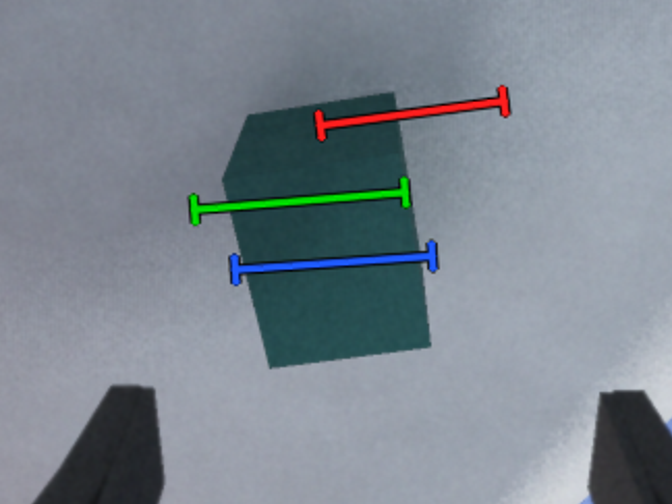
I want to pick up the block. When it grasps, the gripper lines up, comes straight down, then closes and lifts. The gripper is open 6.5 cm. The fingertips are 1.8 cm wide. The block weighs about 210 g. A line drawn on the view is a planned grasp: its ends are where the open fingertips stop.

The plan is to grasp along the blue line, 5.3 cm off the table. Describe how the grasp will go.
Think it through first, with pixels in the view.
Open fingertips: (235, 269) and (432, 256)
Way in: clear.
The fingers overlap it by 0.7 cm from their tips.
Width at the pads: 5.6 cm
Once gripped, the pads press on it about 5° from head-on.
Weight: about 210 g
Center of mass: (334, 224), 0.2 cm horizontally from the middle of where it's gripped
The pads can hold that.
Answer: It's held firmly, and lifts cleanly.
